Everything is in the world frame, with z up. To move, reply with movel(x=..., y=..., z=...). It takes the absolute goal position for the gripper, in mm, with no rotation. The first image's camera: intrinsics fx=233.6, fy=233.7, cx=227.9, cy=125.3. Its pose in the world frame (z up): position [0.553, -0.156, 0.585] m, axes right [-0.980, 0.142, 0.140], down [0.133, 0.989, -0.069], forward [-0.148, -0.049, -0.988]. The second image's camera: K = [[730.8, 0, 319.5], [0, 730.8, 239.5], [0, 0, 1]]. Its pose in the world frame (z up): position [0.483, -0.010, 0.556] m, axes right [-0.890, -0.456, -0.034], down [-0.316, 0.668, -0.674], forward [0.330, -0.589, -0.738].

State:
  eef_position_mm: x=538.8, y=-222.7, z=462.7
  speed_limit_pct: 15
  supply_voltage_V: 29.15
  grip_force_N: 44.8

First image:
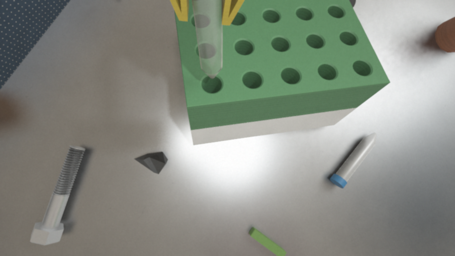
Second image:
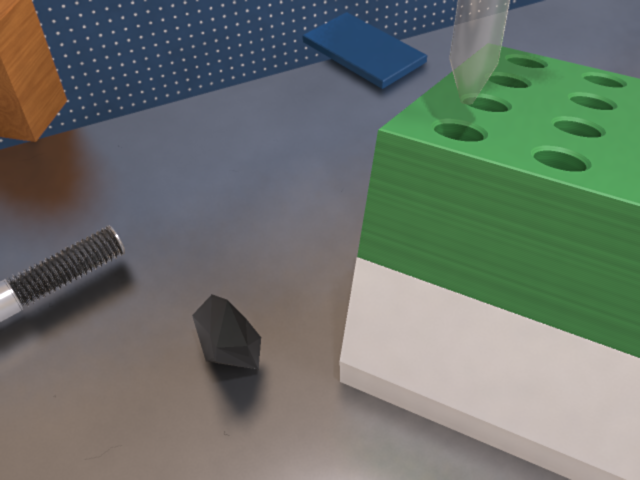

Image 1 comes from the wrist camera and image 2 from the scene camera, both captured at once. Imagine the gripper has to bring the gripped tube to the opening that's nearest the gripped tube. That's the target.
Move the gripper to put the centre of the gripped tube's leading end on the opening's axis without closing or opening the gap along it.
movel(x=539.0, y=-222.5, z=462.8)
